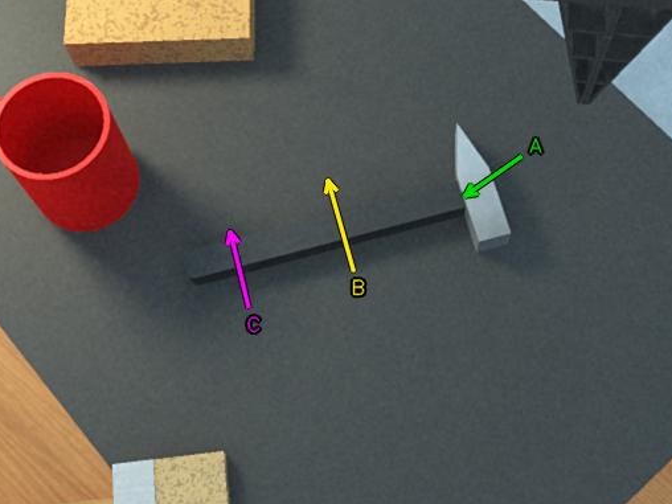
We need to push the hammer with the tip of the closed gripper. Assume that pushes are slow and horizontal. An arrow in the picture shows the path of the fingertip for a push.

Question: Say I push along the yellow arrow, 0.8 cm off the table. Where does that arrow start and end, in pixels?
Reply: From (353, 270) to (328, 180)

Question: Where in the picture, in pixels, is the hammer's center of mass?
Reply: (458, 201)

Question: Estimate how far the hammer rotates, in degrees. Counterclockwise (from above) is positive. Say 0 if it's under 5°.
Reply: -32
